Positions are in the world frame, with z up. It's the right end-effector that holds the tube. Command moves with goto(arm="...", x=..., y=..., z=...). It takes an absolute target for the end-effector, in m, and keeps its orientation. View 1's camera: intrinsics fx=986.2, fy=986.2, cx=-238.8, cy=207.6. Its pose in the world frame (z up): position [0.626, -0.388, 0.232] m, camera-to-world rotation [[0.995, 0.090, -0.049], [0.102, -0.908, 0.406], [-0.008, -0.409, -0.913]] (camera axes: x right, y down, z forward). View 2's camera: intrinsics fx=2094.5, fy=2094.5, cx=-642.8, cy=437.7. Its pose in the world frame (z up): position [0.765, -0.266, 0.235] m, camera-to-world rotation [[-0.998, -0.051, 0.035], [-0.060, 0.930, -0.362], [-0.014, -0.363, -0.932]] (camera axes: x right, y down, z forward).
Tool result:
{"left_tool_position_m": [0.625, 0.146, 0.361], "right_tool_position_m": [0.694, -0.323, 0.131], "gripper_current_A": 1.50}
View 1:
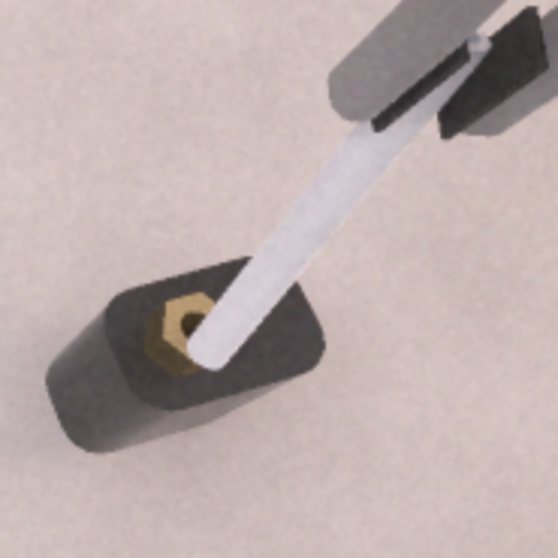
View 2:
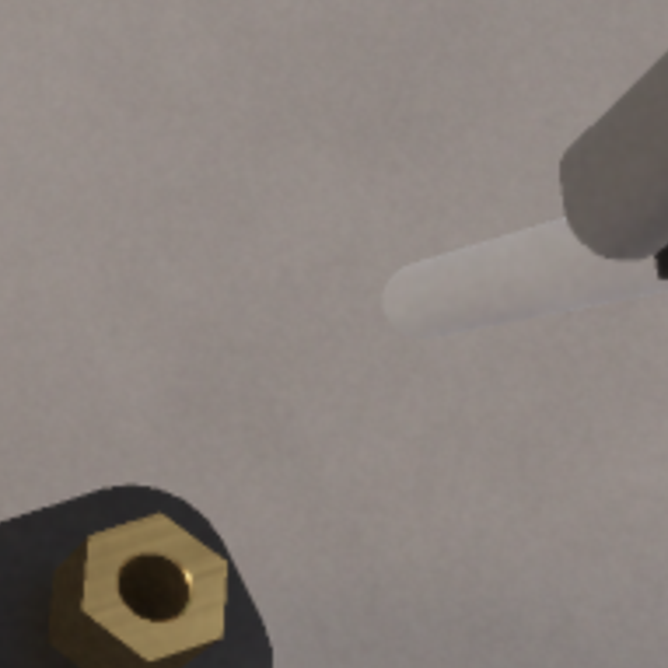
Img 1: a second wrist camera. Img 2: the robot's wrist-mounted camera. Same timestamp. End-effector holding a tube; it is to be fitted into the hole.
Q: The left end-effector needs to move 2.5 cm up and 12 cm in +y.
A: goto(arm="left", x=0.625, y=0.266, z=0.386)
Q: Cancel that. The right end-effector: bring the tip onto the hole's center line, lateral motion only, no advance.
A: goto(arm="right", x=0.706, y=-0.308, z=0.131)
